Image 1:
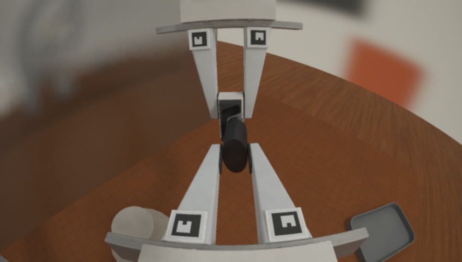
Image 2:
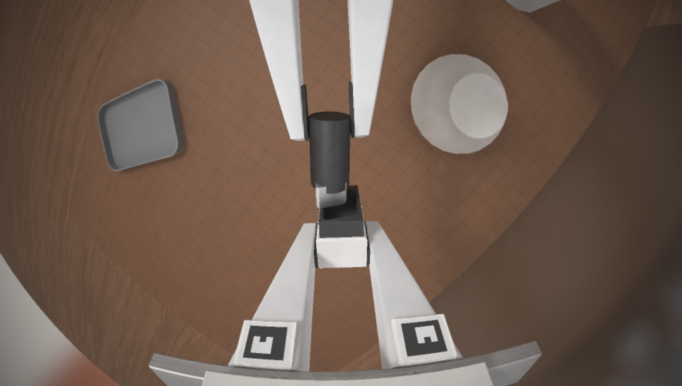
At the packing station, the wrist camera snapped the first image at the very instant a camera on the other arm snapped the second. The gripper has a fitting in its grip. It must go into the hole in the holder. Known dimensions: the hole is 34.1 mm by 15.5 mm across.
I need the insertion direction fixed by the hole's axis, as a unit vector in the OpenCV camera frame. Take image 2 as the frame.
[0.03, 0.91, 0.42]
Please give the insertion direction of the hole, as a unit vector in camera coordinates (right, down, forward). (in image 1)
[0.02, -0.52, 0.86]
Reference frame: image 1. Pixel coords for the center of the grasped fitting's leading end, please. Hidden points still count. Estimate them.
[236, 128]
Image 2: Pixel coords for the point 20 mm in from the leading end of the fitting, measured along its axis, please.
[329, 153]
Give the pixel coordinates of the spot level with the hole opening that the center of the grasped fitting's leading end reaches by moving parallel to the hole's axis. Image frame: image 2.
[330, 197]
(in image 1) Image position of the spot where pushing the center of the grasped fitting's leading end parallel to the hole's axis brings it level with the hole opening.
[236, 127]
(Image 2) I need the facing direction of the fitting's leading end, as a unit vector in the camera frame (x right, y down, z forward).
[-0.01, 0.92, 0.39]
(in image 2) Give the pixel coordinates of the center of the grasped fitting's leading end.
[329, 194]
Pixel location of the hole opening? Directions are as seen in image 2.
[340, 201]
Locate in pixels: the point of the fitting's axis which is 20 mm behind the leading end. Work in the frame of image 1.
[235, 142]
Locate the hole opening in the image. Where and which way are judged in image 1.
[230, 123]
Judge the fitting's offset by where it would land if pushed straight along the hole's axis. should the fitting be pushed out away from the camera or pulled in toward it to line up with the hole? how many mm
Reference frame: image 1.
pulled in toward the camera, 4 mm
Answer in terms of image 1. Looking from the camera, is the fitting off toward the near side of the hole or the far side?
Far side
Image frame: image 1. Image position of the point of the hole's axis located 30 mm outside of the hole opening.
[229, 143]
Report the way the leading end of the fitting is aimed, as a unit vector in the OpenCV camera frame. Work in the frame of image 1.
[0.06, -0.54, 0.84]
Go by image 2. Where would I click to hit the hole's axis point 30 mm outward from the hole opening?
[338, 138]
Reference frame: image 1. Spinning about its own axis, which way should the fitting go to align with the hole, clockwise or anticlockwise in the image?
It should go clockwise.
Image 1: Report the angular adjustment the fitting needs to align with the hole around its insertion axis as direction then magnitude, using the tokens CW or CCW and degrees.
CW 4
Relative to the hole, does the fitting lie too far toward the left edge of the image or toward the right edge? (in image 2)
It lies too far toward the left edge.
